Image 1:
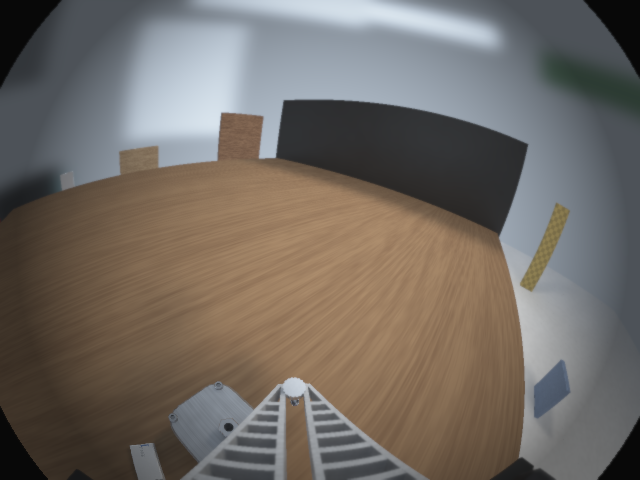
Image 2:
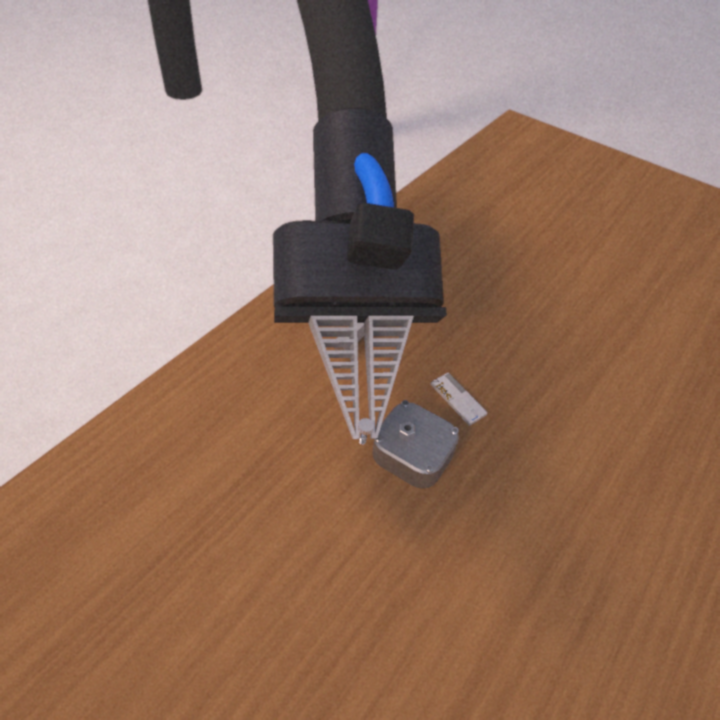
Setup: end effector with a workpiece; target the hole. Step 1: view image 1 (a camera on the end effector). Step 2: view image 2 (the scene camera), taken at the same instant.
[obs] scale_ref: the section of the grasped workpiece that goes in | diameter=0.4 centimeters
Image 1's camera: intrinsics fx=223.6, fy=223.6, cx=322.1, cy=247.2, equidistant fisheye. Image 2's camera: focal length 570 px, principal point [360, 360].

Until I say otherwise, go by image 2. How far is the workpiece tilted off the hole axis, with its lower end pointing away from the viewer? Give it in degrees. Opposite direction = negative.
-1

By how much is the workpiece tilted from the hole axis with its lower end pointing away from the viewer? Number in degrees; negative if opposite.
-1
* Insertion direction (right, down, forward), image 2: [-0.04, 0.64, 0.77]
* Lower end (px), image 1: [294, 402]
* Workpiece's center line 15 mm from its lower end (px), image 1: [294, 390]
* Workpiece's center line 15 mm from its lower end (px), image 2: [365, 428]
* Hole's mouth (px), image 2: [407, 427]
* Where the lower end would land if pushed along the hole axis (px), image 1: [293, 408]

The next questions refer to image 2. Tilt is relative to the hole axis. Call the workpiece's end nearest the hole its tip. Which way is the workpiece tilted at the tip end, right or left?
Left

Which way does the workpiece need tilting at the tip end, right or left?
Right

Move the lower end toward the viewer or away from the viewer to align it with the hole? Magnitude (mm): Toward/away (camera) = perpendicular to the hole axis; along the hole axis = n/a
Away, 20.9 mm
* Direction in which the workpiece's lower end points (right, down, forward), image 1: [-0.08, 0.87, 0.48]
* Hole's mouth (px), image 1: [228, 427]
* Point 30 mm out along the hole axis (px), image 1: [214, 406]
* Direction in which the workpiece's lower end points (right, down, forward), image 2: [-0.12, 0.65, 0.75]
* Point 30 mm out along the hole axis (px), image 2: [412, 400]
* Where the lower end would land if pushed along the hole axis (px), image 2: [361, 449]
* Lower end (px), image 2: [362, 441]
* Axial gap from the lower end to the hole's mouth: 8.9 mm
